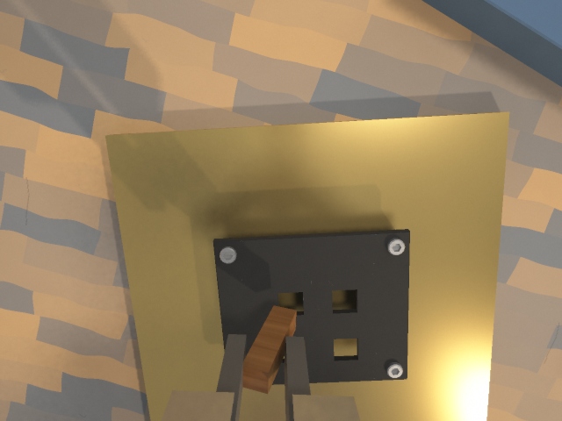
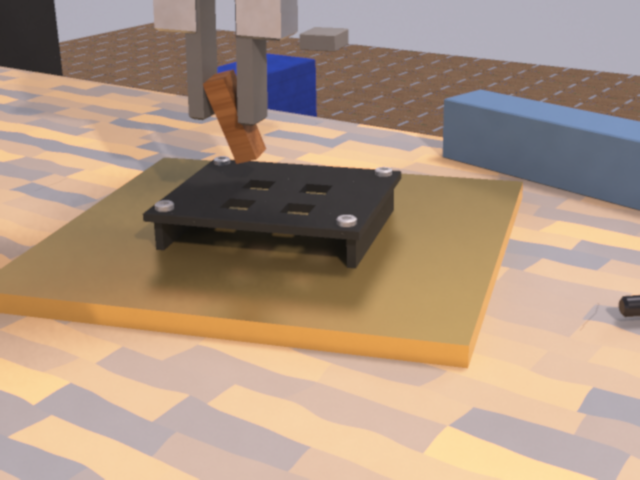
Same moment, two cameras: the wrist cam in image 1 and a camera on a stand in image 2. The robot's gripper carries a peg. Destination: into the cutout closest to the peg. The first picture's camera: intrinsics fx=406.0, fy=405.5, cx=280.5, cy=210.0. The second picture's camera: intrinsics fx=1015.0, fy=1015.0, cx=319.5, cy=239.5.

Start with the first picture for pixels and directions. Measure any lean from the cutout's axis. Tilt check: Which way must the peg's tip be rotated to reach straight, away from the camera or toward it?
The tip must be rotated 10° away from the camera.
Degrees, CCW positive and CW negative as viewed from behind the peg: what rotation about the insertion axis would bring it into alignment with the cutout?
6°
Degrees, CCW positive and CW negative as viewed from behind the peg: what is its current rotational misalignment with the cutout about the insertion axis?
-6°
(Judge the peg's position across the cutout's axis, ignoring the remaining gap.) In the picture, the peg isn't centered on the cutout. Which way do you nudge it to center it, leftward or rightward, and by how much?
Rightward, 2.4 mm
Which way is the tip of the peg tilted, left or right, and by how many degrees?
Right, 17 degrees
